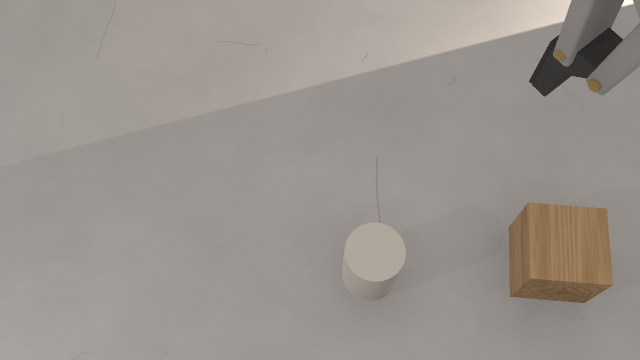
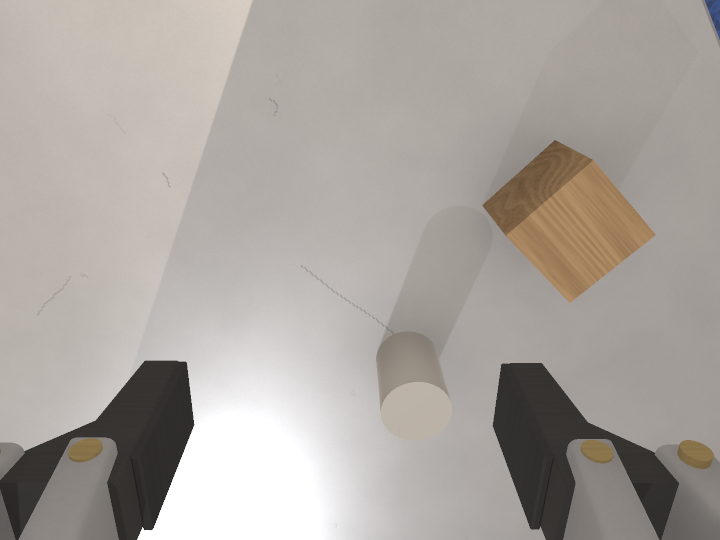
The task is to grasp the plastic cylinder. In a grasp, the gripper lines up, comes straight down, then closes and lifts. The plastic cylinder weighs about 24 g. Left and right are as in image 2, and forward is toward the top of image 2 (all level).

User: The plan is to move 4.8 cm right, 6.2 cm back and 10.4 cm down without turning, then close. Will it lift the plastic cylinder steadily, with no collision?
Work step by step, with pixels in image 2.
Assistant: Open fingertips: [388, 366] and [535, 367]
Their height above the table: 2.6 cm
Way in: a finger hits the plastic cylinder at [387, 401].
Answer: No

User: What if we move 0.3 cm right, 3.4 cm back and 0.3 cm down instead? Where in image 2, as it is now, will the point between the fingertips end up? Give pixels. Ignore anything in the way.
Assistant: [360, 508]

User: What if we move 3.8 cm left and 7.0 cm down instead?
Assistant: [228, 263]

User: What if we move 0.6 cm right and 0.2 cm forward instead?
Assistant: [374, 385]

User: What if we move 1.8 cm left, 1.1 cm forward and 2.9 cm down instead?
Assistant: [272, 284]

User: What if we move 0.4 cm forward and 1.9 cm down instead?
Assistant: [345, 332]

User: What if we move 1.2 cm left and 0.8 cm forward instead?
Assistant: [286, 362]

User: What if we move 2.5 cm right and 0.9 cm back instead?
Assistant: [465, 430]

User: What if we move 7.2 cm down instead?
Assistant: [346, 260]
